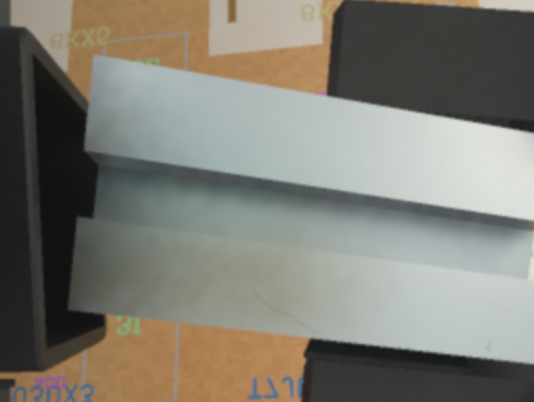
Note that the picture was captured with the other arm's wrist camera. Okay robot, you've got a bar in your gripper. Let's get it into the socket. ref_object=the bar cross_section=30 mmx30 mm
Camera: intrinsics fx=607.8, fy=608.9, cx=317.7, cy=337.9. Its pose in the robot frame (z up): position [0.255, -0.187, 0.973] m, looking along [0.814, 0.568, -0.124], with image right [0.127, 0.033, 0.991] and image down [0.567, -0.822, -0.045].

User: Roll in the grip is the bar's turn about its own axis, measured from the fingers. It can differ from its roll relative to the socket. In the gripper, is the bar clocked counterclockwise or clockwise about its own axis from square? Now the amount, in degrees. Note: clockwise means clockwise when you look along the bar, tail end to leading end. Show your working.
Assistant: Across its leading end, its midline runs from [95, 306] to [116, 95]
Square in the fingers, that would run from [98, 305] to [113, 91]
So it's rolled about 8° clockwise
Final answer: 8° clockwise

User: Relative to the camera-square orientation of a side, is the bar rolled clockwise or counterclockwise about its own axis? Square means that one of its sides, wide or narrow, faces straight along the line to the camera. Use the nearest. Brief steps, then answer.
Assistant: Across its leading end, its midline runs from [95, 306] to [116, 95]
Square to the camera, that would run from [97, 305] to [114, 91]
So it's rolled about 6° clockwise
Final answer: clockwise

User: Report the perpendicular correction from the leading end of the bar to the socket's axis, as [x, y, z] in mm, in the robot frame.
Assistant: [-4.3, -8.0, 2.1]

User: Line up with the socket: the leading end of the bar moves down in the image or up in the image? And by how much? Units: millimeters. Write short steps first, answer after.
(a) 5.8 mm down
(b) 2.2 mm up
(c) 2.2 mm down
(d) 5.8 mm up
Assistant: Leading end at [105, 201], socket at [75, 218]
Gap along the axis ≈ 2.1 mm
Pushed straight in, it lands at [90, 201]
Its miss has a component of 16.8 px up in the image
Scale that way ≈ 7.58 px/mm
Offset = 16.8 / 7.58 = 2.2 mm
Final answer: c

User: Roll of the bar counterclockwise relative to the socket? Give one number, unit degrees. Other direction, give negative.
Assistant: -2

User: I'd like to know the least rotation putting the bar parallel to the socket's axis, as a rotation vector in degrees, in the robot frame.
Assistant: [-5, -5, 2]

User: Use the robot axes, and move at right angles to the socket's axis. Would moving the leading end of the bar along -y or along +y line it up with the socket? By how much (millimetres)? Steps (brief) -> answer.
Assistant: Move down in the image ≈ 2.2 mm, along [0.72, -0.69, -0.08]
Move farther from the camera ≈ -9.1 mm, along [0.66, 0.71, -0.25]
y: 2.2 × -0.69 + -9.1 × 0.71 = -8.0 mm
Final answer: 8.0 mm -y

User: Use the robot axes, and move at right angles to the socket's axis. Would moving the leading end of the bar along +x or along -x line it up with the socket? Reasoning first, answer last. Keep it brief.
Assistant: Move down in the image ≈ 2.2 mm, along [0.72, -0.69, -0.08]
Move farther from the camera ≈ -9.1 mm, along [0.66, 0.71, -0.25]
x: 2.2 × 0.72 + -9.1 × 0.66 = -4.4 mm
Final answer: -x

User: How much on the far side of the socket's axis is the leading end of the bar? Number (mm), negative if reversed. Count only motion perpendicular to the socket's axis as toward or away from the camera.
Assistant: 9.1

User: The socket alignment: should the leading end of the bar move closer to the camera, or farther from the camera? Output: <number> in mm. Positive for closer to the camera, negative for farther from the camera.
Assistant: 9.1

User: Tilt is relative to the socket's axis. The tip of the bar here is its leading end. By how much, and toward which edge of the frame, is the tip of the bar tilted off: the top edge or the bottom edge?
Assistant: 7° toward the top edge

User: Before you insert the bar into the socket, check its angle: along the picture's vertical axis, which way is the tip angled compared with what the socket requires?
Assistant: Up

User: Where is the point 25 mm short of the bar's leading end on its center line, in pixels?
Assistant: [279, 226]

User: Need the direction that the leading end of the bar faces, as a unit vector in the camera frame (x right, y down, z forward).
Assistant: [-0.98, -0.11, -0.16]

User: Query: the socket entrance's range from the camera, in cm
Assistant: 8.6 cm

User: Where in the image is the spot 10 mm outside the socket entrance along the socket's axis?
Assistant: [155, 219]

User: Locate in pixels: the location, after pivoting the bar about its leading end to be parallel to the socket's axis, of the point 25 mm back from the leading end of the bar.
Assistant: [280, 204]

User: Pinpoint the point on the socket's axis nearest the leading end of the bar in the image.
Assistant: [92, 218]
